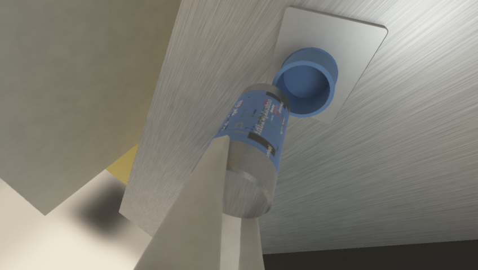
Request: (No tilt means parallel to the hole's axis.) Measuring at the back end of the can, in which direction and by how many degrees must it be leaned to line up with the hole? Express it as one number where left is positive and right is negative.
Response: +6°

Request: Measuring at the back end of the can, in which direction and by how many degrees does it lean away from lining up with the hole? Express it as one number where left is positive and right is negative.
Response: -6°

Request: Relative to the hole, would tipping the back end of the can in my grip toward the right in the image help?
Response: No

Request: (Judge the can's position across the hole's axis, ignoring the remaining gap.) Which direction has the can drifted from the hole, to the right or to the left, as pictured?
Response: It has drifted to the left.

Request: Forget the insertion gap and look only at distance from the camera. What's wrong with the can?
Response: Too far from the camera.

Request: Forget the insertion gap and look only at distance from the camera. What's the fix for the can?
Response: Move it toward the camera.

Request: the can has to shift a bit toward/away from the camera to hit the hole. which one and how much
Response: toward, 19 mm
